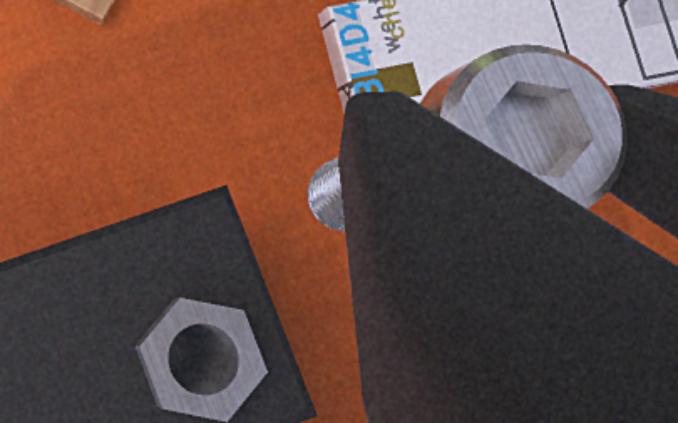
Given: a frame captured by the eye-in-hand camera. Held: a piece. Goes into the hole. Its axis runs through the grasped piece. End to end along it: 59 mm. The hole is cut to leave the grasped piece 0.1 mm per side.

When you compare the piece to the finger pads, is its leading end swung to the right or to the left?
Right
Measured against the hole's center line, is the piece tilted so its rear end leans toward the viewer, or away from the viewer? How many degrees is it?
Toward, 3°
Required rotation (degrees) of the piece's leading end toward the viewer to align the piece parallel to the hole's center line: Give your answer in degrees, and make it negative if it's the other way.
3
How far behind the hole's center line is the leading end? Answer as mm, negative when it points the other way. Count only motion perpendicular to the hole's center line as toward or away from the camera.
22
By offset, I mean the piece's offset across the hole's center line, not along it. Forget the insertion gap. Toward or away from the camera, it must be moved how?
Toward the camera
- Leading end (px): (342, 196)
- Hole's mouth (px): (203, 359)
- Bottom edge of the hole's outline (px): (208, 395)
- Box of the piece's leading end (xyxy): [306, 161, 379, 231]
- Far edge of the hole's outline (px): (238, 355)
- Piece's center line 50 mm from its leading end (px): (496, 143)
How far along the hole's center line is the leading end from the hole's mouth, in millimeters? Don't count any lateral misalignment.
Hard to tell when looking along the axis: about 1 to 20 mm. A look from the side would settle it.
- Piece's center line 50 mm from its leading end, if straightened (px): (519, 143)
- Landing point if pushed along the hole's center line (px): (308, 206)
